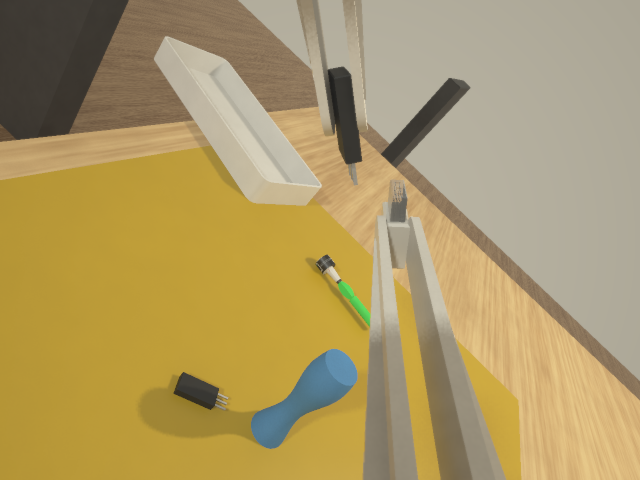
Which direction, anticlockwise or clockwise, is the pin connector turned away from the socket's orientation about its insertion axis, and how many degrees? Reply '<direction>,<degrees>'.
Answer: anticlockwise,11
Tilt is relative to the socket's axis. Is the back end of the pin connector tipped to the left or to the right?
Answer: left
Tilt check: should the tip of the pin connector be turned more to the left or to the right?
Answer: left
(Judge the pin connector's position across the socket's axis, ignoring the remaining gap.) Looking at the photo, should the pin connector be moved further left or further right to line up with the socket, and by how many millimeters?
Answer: Further right, 13.0 mm
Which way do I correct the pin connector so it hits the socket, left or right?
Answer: right
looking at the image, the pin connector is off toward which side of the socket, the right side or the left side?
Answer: the left side
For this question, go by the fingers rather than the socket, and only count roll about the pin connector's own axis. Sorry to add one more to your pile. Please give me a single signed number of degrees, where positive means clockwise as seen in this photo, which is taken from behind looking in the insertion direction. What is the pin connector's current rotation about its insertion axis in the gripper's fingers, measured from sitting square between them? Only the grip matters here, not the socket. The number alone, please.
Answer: -11
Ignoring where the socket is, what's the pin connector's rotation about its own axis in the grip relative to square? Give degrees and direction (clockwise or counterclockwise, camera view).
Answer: 11° counterclockwise
